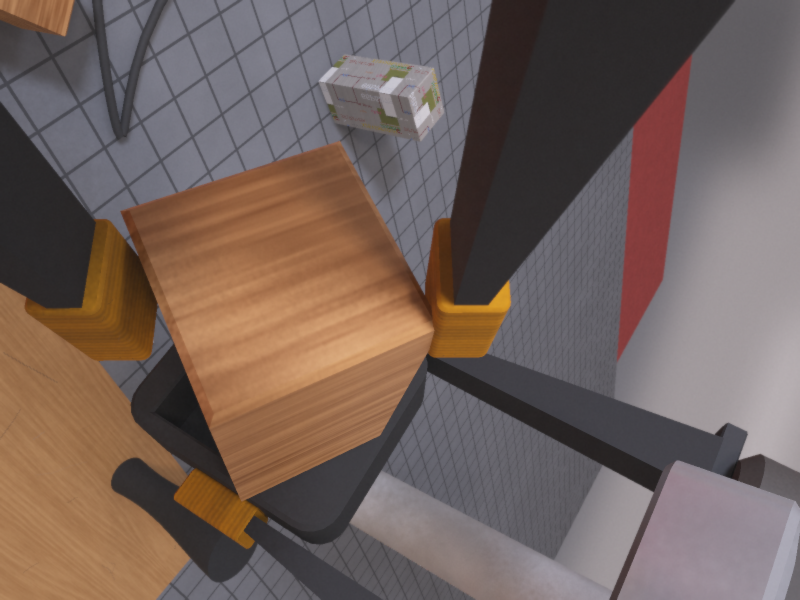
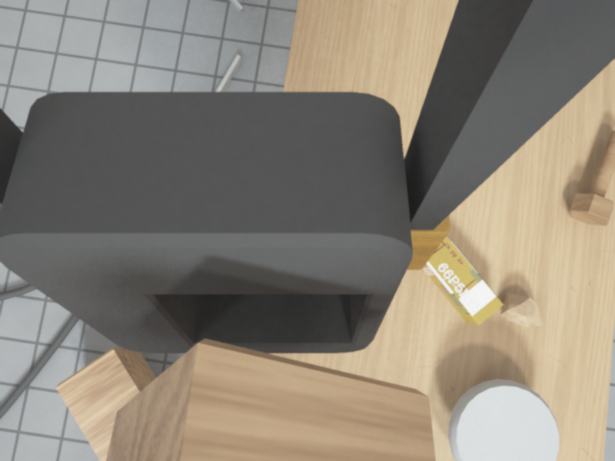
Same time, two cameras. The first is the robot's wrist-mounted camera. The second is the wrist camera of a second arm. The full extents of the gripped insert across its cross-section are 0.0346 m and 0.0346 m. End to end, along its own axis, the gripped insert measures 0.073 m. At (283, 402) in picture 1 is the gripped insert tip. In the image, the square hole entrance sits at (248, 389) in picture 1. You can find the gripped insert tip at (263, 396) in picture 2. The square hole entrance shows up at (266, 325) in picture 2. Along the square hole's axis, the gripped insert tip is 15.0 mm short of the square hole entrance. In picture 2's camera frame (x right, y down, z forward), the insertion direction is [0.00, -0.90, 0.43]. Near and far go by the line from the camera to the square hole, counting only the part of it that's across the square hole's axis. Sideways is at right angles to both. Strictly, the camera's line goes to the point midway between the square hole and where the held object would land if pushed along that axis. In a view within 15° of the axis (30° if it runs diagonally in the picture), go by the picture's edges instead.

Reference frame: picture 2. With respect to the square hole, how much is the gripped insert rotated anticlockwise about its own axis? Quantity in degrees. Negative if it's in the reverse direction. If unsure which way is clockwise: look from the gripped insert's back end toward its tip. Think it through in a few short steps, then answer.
Across its tip, its midline runs from (160, 376) to (350, 413)
Matched to the square hole, that would run from (157, 394) to (369, 398)
So it's rolled about 32° clockwise
Final answer: -32

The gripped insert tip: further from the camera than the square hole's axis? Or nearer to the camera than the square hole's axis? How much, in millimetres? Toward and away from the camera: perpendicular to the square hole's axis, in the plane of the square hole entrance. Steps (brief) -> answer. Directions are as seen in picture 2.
Picture 2: tip at (263, 396), square hole at (266, 325)
Picture 1: tip at (283, 402), square hole at (248, 389)
Let g be the gap along the axis, d the offset away from picture 2's camera, and s the offset to the right in picture 2
s ≈ -0.1 mm
In picture 2 it looks 10.7 mm out along the axis: 0.97 g + 0.26 d = 10.7
In picture 1 it looks -6.6 mm out along the axis: 0.39 g + 0.85 d - 0.35 s = -6.6
Solving: g = 15.0 mm, d = -14.7 mm
Final answer: Nearer, 14.7 mm

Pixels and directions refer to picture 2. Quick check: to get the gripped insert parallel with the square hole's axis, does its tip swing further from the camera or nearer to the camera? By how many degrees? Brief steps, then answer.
If it were straight, the gripped insert would be seen about 82° from end-on
It's seen about 74° from end-on
Its back end leans 82 - 74 = 8° nearer to the camera, so its tip points further from the camera
Final answer: Nearer, 8°

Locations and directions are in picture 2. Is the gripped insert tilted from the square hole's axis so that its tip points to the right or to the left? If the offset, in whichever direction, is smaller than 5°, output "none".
none

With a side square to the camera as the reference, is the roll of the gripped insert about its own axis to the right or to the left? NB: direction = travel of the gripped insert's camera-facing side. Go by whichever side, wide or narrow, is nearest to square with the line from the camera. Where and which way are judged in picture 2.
Right

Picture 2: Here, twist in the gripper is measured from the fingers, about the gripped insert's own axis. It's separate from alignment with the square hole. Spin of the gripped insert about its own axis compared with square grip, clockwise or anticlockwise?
Anticlockwise
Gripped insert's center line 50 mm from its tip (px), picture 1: (282, 324)
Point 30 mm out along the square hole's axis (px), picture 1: (223, 343)
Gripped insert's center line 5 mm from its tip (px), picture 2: (261, 430)
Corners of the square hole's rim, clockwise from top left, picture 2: (149, 295), (368, 295), (351, 346), (192, 346)
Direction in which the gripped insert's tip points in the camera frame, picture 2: [0.02, -0.83, 0.56]
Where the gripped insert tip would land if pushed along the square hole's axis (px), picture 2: (266, 301)
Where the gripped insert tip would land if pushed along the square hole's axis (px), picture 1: (291, 421)
